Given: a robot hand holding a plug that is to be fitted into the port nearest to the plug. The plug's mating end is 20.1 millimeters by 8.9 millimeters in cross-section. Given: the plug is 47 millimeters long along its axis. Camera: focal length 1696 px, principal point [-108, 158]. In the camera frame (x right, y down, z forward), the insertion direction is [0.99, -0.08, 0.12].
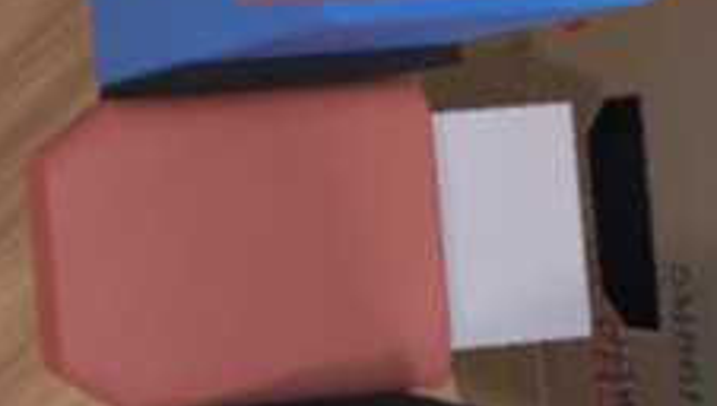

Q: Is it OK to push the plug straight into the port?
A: Yes. It's lined up and straight, so slide it straight in.
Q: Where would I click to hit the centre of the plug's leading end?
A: [556, 218]
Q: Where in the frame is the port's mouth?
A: [621, 213]
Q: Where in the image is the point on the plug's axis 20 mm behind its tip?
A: [341, 237]
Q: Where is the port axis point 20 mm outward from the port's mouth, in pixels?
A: [408, 232]
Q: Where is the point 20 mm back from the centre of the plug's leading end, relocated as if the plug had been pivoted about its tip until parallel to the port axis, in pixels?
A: [341, 237]
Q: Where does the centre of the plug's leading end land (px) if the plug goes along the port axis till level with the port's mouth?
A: [620, 212]
